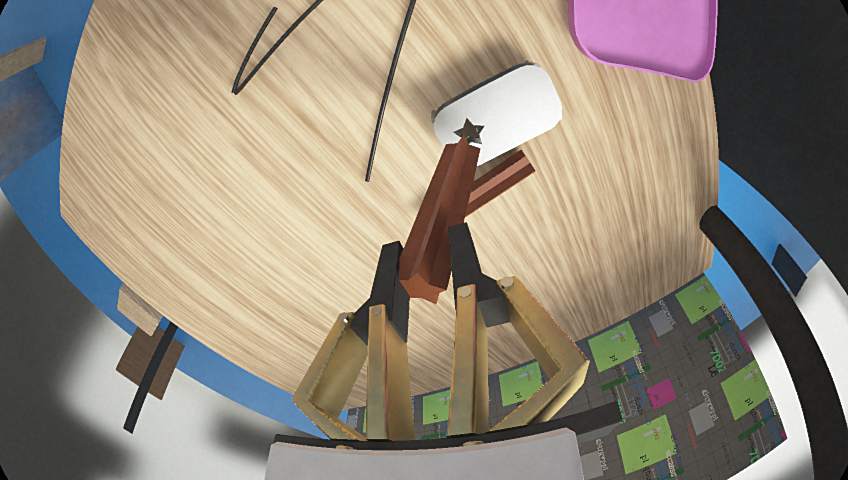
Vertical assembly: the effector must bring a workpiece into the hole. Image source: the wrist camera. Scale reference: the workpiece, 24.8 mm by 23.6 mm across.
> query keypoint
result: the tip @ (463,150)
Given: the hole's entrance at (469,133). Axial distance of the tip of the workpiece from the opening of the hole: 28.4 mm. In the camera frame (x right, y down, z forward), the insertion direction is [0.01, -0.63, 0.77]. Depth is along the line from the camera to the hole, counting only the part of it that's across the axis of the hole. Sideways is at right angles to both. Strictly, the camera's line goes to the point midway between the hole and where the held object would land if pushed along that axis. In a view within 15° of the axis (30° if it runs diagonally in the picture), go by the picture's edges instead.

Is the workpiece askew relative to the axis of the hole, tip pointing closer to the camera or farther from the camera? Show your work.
Tip at (463,150)
50 mm back along its center line: (449,194)
If it were straight, that would be at (472,184)
The difference has a component of 5.0 px farther from the camera
At about 1.51 px/mm, that's 5.0 / 1.51 = 3.3 mm
Its rear end leans asin(3.3 / 50) = 4° that way, so its tip points closer to the camera
So: closer

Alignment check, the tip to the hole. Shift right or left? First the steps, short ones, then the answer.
Tip at (463,150), hole at (469,133)
Gap along the axis ≈ 28.4 mm
Pushed straight in, it lands at (459,137)
Its miss has a component of 11.4 px left
Scale that way ≈ 1.26 px/mm
Offset = 11.4 / 1.26 = 9.0 mm
So: right

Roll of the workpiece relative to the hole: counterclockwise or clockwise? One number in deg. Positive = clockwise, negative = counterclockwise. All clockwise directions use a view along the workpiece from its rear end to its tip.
13

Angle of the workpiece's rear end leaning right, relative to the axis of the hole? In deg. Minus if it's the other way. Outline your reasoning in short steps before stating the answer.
Tip at (463,150)
50 mm back along its center line: (449,194)
If it were straight, that would be at (472,184)
The difference has a component of 25.4 px left
At about 1.74 px/mm, that's 25.4 / 1.74 = 14.6 mm
Its rear end leans asin(14.6 / 50) = 17° that way, so its tip points right
So: -17

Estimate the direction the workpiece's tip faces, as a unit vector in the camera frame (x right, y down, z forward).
[0.26, -0.73, 0.63]

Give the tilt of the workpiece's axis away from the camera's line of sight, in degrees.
32
